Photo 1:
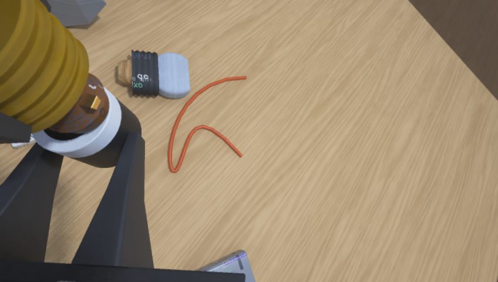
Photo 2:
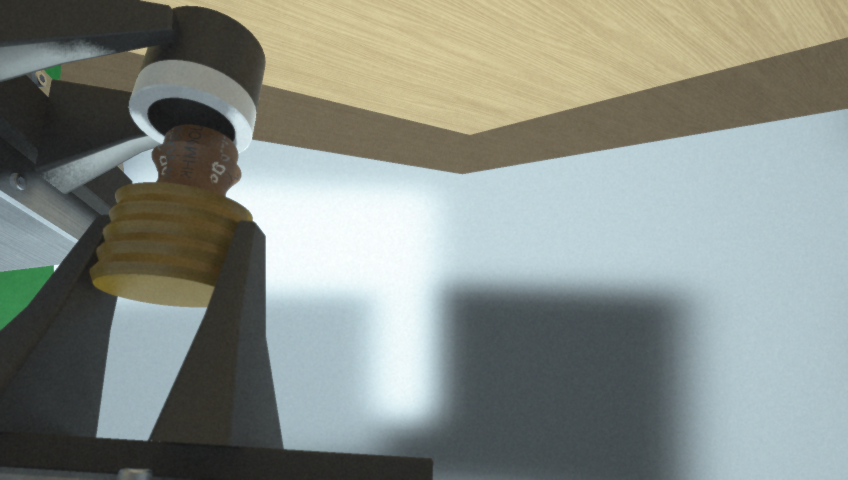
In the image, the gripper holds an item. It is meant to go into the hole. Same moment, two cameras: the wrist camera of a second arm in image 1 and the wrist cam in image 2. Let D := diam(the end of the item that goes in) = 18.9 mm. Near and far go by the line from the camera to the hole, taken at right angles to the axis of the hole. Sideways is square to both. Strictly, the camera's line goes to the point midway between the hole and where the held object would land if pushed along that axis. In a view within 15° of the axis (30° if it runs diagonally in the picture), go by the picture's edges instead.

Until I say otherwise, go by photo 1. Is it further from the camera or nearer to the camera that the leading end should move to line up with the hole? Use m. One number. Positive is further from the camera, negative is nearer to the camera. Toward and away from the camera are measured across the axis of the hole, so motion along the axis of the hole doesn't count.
0.0053
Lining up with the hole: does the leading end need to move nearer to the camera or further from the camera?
Further
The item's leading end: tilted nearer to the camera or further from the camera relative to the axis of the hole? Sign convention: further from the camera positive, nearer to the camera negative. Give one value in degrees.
1
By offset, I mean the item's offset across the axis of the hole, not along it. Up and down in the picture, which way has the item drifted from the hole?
Up
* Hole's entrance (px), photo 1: (69, 112)
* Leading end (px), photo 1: (84, 109)
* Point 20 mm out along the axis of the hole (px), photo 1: (24, 85)
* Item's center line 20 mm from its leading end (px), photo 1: (42, 81)
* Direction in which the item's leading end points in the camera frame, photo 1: [0.03, 0.28, 0.96]
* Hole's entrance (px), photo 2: (192, 125)
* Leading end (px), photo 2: (203, 145)
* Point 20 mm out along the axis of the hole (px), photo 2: (176, 189)
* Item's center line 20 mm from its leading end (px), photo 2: (187, 208)
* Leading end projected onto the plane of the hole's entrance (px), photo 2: (204, 140)
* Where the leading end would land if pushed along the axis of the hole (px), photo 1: (87, 111)
